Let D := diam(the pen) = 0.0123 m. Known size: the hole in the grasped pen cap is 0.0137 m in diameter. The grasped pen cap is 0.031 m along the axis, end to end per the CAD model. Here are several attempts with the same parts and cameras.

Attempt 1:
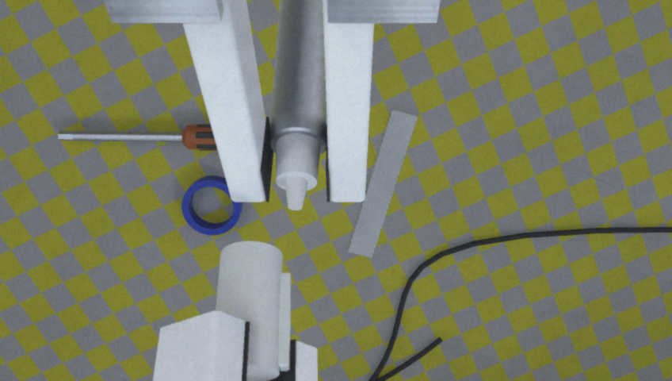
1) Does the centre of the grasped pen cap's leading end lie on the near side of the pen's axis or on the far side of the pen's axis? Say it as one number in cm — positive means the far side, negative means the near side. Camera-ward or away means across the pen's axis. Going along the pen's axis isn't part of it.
+0.98
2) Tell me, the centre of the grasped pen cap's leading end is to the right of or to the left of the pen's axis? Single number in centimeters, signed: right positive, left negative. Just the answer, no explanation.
-1.04
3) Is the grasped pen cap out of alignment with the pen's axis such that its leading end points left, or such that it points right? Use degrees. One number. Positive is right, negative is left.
-2
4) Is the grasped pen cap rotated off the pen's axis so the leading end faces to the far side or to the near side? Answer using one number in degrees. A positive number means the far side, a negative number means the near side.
+4
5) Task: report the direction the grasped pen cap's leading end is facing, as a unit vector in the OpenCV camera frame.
[-0.03, -0.85, 0.53]

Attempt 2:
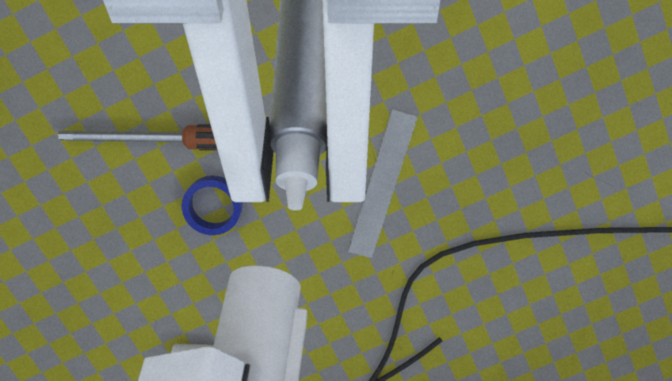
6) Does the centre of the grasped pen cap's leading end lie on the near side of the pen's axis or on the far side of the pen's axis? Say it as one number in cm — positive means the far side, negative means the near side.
-0.82
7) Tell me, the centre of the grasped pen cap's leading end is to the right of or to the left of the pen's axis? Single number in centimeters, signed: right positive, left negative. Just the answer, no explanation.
-0.60
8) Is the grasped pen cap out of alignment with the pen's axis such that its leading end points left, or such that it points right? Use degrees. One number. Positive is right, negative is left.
+6
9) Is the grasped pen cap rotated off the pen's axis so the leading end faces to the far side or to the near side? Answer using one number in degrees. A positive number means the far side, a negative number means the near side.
+6
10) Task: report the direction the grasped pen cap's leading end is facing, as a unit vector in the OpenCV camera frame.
[0.09, -0.81, 0.58]

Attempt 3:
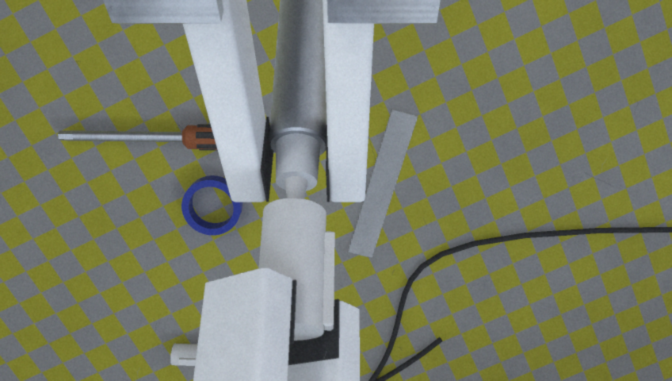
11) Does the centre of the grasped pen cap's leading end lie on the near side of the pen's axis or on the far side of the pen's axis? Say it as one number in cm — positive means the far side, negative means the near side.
0.00
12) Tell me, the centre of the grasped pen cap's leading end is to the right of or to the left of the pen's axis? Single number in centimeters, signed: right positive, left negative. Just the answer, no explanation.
0.00
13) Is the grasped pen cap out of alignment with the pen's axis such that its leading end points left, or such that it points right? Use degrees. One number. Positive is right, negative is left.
0
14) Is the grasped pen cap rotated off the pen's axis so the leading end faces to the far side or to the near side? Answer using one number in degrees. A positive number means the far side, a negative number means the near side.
0
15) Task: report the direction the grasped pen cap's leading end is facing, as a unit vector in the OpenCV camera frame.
[0.00, -0.88, 0.47]

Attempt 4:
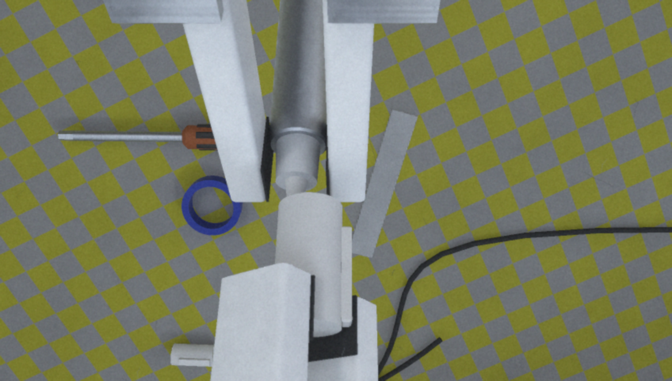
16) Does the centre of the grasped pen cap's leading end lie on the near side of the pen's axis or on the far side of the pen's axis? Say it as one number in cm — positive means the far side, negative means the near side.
-0.32
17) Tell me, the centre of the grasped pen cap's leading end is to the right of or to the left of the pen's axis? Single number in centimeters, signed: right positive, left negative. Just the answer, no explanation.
+0.40
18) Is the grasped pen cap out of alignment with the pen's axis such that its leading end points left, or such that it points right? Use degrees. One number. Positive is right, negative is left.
0
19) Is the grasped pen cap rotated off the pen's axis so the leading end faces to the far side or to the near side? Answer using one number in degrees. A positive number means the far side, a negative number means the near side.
0
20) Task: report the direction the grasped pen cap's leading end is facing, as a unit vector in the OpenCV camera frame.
[0.00, -0.88, 0.47]

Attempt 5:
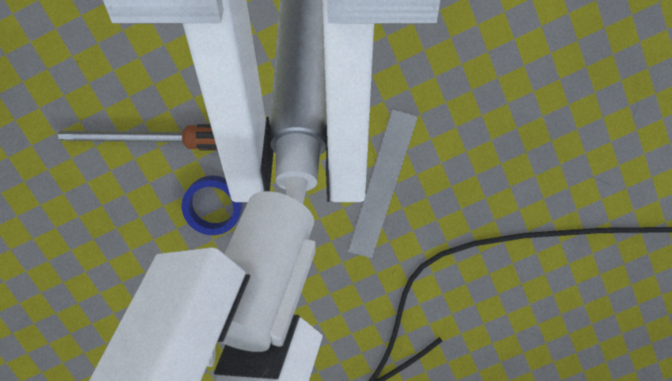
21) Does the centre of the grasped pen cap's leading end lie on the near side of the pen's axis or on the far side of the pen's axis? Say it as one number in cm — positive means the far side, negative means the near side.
-1.18
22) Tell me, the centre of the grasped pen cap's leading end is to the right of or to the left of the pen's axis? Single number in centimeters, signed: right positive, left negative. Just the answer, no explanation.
-0.32
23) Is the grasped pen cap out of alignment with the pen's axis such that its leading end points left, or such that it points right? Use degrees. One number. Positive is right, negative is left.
+16
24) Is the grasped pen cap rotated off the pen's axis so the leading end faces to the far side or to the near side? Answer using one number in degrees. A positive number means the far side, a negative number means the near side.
+5
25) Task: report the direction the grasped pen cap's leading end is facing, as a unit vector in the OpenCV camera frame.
[0.27, -0.79, 0.56]

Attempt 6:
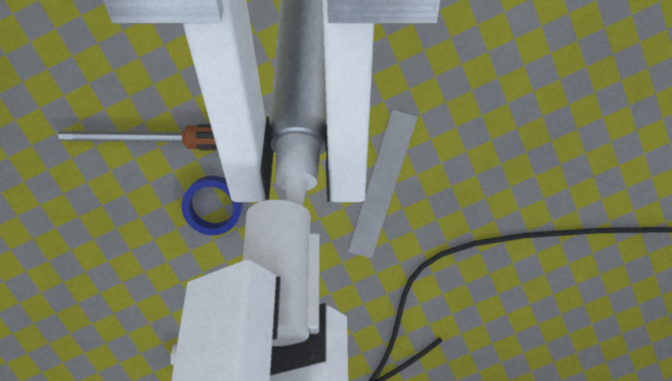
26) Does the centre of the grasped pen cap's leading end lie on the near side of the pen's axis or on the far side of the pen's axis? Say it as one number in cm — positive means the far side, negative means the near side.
-0.14
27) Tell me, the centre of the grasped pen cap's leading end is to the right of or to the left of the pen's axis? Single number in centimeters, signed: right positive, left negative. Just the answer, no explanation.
-0.41
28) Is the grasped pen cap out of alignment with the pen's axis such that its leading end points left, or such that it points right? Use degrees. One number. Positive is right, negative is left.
-1
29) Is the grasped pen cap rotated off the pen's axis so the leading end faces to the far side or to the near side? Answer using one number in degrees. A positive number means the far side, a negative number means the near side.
+3
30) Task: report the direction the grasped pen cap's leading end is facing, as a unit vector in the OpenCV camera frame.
[-0.02, -0.85, 0.52]

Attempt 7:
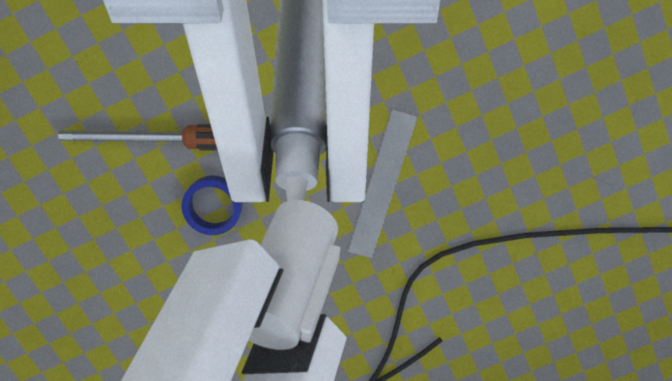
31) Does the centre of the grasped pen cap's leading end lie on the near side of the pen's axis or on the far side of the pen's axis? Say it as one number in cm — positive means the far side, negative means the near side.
-0.36
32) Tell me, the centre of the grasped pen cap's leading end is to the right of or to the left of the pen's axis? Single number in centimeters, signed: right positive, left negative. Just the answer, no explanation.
+0.33
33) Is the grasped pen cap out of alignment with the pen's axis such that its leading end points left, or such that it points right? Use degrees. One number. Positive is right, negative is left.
+16
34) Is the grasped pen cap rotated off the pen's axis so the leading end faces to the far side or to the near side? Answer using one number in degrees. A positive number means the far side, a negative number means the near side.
+13
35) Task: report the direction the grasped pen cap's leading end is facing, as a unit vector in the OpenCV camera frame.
[0.26, -0.71, 0.66]

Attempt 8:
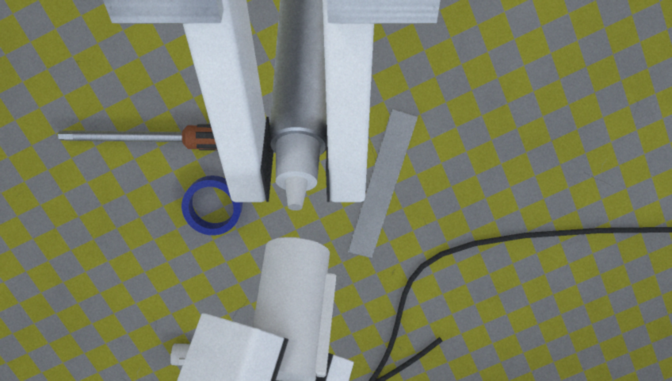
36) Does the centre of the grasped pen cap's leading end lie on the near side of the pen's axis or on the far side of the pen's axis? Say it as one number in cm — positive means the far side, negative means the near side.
+0.14
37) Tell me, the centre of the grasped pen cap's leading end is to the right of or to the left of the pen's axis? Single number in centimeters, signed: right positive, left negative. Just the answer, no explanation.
+0.13
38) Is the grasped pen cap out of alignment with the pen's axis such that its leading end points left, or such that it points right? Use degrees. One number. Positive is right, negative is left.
+5
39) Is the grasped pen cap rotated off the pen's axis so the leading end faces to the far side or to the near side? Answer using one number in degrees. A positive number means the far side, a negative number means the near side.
-3
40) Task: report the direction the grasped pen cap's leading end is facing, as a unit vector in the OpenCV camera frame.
[0.09, -0.90, 0.43]
